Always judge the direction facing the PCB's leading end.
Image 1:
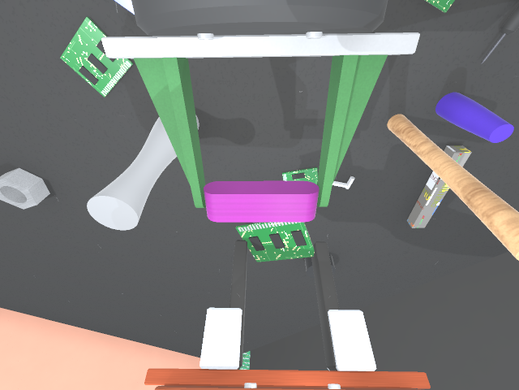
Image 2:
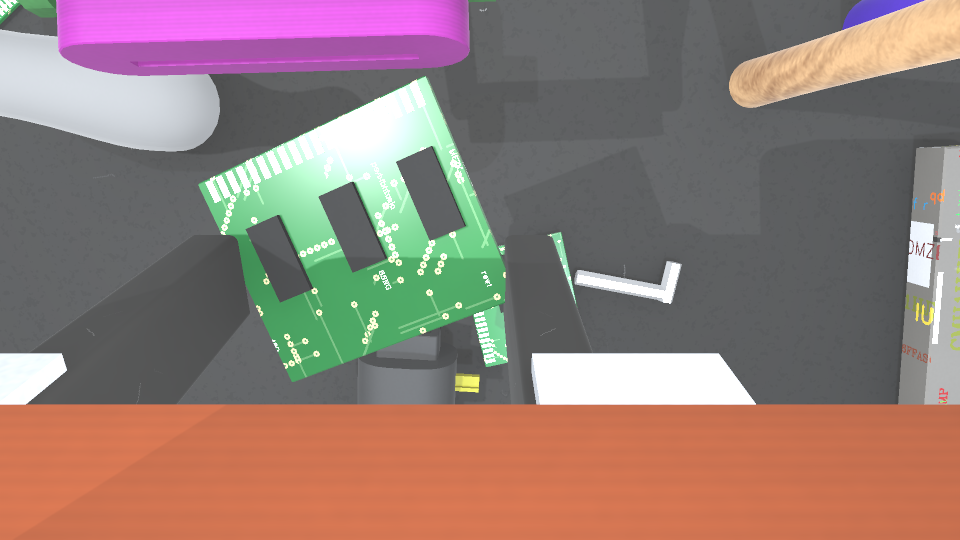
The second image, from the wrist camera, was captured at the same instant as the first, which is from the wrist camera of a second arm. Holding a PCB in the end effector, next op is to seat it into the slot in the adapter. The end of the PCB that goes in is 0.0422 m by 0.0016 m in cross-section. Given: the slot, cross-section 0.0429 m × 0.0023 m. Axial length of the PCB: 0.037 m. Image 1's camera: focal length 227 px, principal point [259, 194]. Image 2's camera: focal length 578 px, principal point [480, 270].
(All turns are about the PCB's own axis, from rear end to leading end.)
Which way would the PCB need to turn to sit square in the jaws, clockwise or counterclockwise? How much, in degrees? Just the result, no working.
counterclockwise, 9°
